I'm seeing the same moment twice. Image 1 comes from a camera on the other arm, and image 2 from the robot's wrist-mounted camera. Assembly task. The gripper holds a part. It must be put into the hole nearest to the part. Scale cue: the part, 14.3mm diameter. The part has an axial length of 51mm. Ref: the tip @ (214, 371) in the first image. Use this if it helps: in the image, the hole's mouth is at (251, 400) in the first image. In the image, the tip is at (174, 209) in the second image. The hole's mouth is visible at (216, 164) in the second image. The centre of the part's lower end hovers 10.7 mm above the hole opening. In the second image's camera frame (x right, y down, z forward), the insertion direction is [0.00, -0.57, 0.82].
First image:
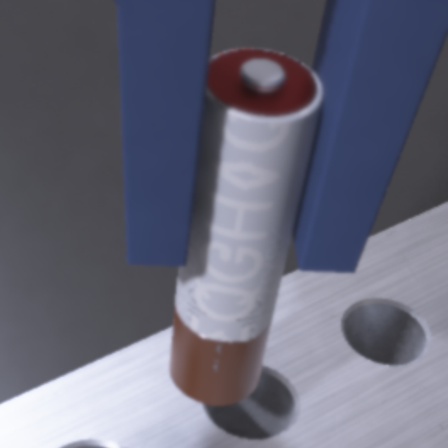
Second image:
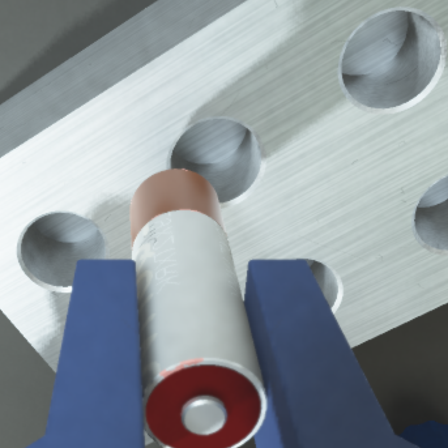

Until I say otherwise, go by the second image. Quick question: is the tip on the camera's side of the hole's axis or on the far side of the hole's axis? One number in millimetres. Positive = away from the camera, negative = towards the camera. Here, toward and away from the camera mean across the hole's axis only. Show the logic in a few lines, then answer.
The second image: tip at (174, 209), hole at (216, 164)
The first image: tip at (214, 371), hole at (251, 400)
Let g be the gap along the axis, d the offset away from the second image's camera, and s the offset to the right in the second image
s ≈ -8.1 mm
In the second image it looks 5.0 mm out along the axis: 0.41 g + 0.91 d + 0.06 s = 5.0
In the first image it looks 3.2 mm out along the axis: 0.65 g - 0.67 d + 0.36 s = 3.2
Solving: g = 10.7 mm, d = 1.2 mm
Answer: 1.2

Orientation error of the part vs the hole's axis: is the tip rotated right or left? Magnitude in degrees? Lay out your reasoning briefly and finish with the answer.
Tip at (174, 209)
50 mm back along its center line: (203, 411)
If it were straight, that would be at (203, 411)
The difference has a component of 0.0 px left
At about 9.04 px/mm, that's 0.0 / 9.04 = 0.0 mm
Its back end leans asin(0.0 / 50) = 0° that way
Answer: 0 degrees
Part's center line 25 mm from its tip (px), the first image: (233, 249)
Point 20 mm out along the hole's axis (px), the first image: (269, 316)
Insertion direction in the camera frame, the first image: [-0.11, 0.57, 0.81]
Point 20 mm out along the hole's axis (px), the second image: (230, 218)
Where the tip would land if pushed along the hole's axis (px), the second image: (170, 181)
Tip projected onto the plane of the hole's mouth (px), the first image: (207, 413)
